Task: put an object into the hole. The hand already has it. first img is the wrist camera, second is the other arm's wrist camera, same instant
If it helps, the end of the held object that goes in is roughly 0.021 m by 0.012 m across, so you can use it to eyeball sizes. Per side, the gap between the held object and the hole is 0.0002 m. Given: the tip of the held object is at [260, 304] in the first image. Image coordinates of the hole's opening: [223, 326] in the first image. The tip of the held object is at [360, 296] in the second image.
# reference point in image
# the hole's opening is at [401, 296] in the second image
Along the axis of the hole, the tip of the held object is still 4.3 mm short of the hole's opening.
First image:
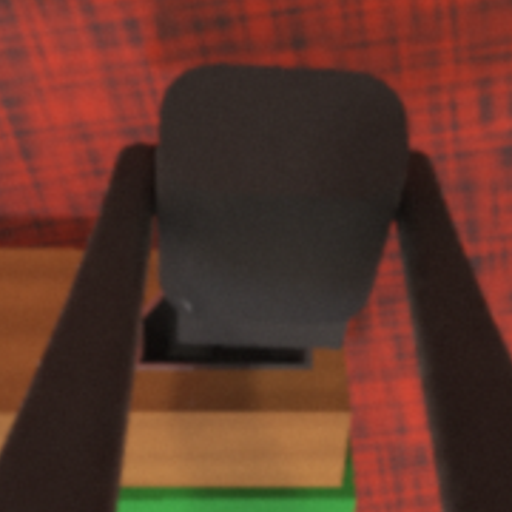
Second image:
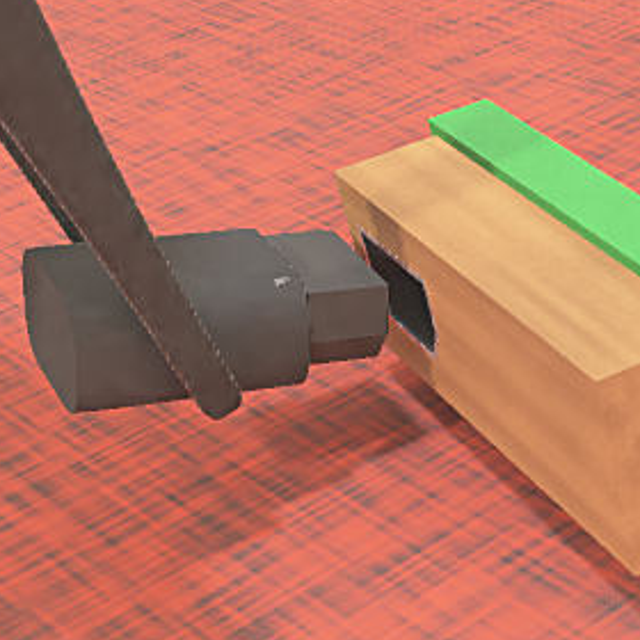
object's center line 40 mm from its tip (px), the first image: [283, 136]
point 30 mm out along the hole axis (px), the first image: [229, 158]
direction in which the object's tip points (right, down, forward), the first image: [-0.08, 0.58, 0.81]
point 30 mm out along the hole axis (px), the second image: [194, 376]
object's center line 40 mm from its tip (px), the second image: [60, 328]
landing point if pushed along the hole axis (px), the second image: [388, 285]
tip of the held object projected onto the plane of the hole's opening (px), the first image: [259, 325]

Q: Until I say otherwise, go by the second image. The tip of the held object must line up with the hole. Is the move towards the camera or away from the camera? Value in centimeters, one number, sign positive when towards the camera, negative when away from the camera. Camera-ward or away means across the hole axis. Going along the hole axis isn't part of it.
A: 0.43

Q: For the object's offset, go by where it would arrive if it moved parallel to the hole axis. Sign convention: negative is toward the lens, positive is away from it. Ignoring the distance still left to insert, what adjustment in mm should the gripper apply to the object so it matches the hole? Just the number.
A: -4.3

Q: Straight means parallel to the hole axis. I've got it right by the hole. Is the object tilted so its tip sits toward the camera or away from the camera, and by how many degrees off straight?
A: Tip away from the camera, 7°

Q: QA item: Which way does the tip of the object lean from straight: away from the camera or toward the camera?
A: The tip leans 7° away from the camera.

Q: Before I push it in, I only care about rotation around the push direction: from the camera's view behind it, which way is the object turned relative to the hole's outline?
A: Clockwise

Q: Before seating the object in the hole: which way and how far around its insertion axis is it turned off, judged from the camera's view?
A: clockwise 2°
